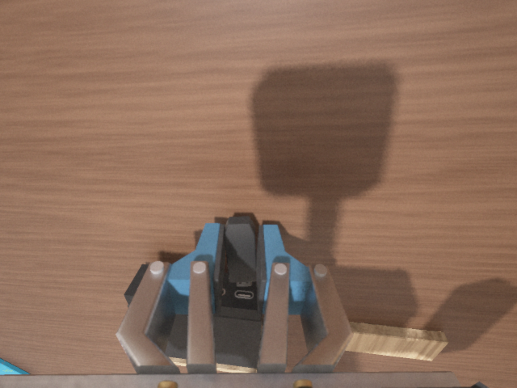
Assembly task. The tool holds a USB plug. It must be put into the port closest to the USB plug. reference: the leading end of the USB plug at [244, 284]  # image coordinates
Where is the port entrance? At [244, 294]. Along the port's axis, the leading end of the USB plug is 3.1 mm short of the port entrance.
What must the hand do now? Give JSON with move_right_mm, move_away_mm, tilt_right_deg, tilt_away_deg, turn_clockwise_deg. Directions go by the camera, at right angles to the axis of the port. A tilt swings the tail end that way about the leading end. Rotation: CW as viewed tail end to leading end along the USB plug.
{"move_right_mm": 0.0, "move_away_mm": -3.8, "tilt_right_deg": 2, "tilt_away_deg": -2, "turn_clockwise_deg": 8}
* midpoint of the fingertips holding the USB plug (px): [241, 242]
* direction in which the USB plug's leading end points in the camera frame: [0.02, 0.83, 0.55]
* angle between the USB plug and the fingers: 94°
